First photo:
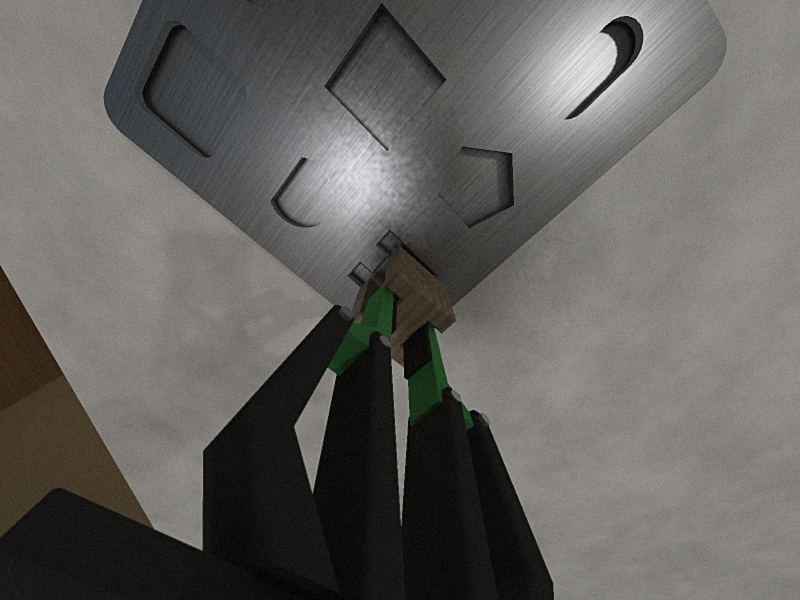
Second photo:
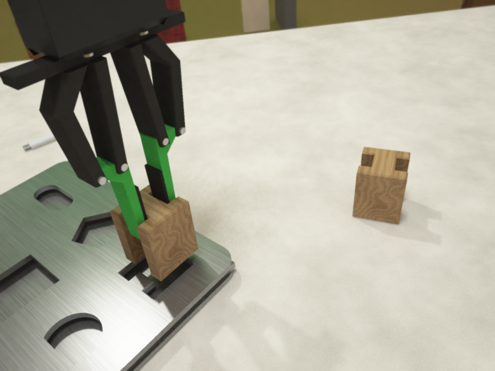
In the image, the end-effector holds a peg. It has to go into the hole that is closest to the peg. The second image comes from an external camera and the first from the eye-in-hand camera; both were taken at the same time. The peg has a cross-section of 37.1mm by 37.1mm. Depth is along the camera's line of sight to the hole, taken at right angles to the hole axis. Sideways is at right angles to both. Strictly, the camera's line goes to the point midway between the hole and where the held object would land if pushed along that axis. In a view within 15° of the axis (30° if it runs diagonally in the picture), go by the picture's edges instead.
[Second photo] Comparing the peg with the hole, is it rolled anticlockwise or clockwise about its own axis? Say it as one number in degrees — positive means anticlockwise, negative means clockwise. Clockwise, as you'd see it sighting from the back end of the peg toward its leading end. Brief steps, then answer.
Across its leading end, its midline runs from (144, 269) to (179, 240)
Matched to the hole, that would run from (144, 269) to (180, 240)
So it's rolled about 1° anticlockwise
Answer: 1
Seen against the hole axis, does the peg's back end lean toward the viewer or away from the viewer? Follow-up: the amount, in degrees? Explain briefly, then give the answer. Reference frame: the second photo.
If it were straight, the peg would be seen about 45° from end-on
It's seen about 45° from end-on
Its back end leans 45 - 45 = 0°
Answer: 0°
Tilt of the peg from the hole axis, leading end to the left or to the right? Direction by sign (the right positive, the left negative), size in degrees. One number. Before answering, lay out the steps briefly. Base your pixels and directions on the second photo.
Leading end at (162, 254)
30 mm back along its center line: (154, 224)
If it were straight, that would be at (154, 225)
The difference has a component of 0.6 px to the right
At about 1.49 px/mm, that's 0.6 / 1.49 = 0.4 mm
Its back end leans asin(0.4 / 30) = 1° that way, so its leading end points to the left
Answer: -1
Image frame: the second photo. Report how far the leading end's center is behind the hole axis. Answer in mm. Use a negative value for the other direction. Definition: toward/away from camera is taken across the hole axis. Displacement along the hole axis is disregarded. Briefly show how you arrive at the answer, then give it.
The second photo: leading end at (162, 254), hole at (156, 267)
The first photo: leading end at (401, 286), hole at (391, 275)
Let g be the gap along the axis, d the offset away from the second photo's camera, and s the offset to the right in the second photo
s ≈ 7.1 mm
In the second photo it looks 7.5 mm out along the axis: 0.69 g + 0.73 d - 0.01 s = 7.5
In the first photo it looks 7.1 mm across the axis (right is positive): 0.9 d + 0.43 s = 7.1
Solving: g = 6.2 mm, d = 4.5 mm
Answer: 4.5
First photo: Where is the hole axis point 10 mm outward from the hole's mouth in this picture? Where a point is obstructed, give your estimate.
(390, 280)
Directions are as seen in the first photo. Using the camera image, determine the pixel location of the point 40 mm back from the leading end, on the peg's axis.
(401, 316)
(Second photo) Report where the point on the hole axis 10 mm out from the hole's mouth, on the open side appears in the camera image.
(153, 258)
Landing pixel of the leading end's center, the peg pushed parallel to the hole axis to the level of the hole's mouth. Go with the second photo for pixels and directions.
(164, 260)
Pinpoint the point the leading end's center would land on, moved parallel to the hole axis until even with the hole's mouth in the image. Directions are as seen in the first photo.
(401, 283)
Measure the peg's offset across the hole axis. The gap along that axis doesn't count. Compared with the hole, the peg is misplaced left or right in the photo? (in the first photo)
Right
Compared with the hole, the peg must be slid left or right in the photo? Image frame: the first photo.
Left
